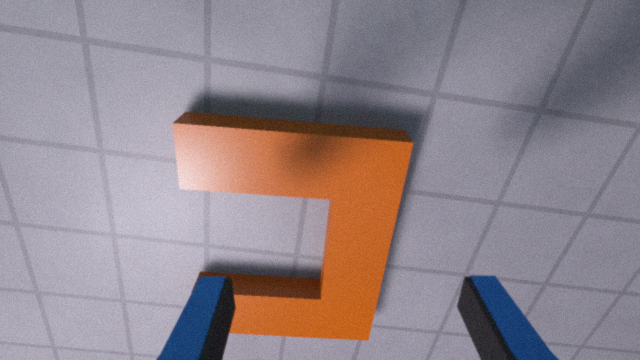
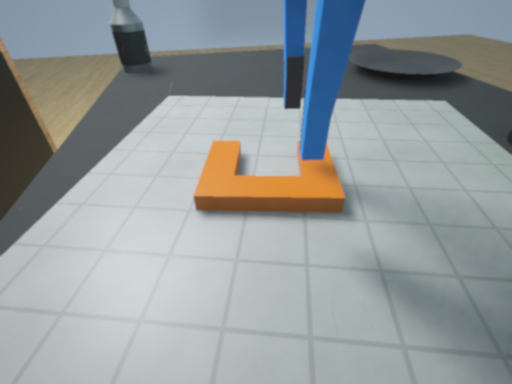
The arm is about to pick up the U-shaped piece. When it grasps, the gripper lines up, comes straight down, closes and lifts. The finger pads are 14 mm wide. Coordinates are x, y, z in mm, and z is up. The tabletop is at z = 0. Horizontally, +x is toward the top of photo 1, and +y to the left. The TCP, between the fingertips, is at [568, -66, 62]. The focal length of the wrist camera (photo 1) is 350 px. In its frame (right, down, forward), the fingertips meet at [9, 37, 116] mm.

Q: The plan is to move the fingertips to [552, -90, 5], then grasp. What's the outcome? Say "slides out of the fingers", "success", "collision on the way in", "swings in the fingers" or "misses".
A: success
